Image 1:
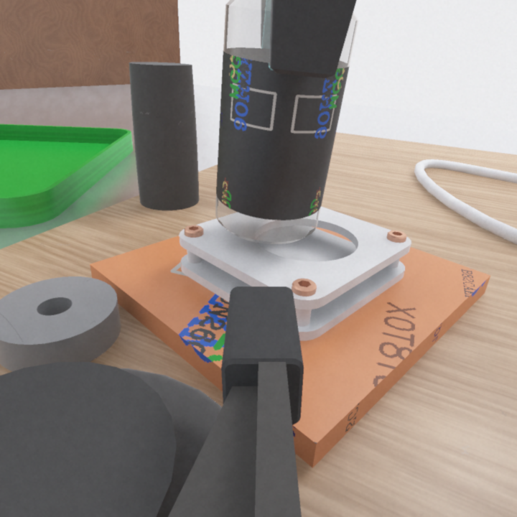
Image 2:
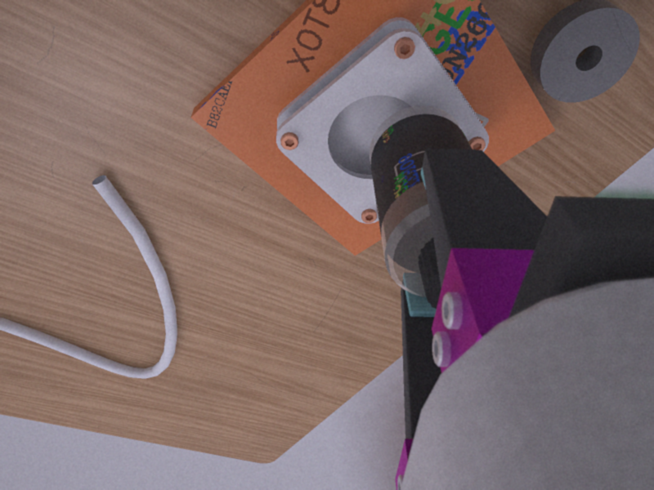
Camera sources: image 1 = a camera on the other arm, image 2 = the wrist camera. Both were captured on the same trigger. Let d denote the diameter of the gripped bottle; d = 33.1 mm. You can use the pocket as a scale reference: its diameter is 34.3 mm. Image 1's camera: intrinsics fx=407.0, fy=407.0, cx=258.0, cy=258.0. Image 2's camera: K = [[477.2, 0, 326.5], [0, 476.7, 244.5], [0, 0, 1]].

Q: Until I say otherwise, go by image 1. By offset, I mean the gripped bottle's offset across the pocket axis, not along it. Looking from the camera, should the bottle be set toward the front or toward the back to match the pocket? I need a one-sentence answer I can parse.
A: It should be set toward the back.
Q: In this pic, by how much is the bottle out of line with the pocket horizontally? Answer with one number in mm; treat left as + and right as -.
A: +14 mm
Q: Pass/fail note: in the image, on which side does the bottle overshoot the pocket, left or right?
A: Left
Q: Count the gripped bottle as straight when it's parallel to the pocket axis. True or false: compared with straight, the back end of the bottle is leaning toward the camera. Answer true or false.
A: true
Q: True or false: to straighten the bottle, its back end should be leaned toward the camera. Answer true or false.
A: false
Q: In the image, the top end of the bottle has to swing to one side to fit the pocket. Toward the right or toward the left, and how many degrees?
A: Toward the left, 4.1°
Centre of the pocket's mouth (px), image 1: x=306, y=237
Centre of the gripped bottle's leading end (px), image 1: x=265, y=221
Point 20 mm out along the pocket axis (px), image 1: x=312, y=179
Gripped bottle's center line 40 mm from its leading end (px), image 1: x=282, y=91
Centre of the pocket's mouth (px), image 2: x=375, y=139
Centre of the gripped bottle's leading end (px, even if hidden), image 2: x=415, y=148
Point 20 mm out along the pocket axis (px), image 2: x=383, y=171
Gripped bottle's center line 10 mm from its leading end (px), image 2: x=420, y=162
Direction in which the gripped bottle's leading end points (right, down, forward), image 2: [0.00, -0.61, 0.79]
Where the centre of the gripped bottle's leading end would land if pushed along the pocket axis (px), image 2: x=412, y=140
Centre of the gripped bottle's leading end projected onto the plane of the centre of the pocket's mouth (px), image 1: x=265, y=236
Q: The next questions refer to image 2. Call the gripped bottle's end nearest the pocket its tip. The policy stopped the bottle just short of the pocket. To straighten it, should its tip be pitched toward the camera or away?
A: Its tip should be pitched toward the camera.
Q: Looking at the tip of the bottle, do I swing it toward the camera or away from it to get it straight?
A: Toward
